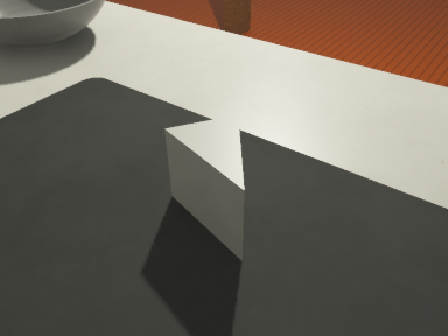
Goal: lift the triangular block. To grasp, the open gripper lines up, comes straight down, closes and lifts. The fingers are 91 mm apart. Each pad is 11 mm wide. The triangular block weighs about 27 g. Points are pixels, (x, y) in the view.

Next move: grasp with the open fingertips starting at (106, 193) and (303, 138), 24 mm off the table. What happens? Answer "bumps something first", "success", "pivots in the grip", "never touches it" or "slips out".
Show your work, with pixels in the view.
Way in: clear.
The fingers overlap it by 13 mm from their tips.
Width at the pads: 27 mm
Once gripped, the pads press on it about 20° from head-on.
Weight: about 27 g
Center of mass: (215, 177), 3 mm horizontally from the middle of where it's gripped
The pads can hold that.
Answer: success
